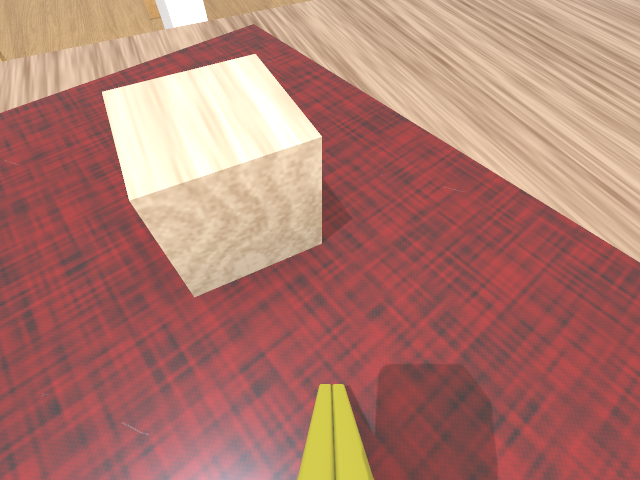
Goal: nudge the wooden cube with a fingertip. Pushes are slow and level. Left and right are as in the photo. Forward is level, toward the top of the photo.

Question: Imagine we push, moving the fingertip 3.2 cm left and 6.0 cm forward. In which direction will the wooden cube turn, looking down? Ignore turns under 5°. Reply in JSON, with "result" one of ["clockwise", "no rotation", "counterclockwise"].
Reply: {"result": "no rotation"}

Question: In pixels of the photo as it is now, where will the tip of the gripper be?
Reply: (251, 241)
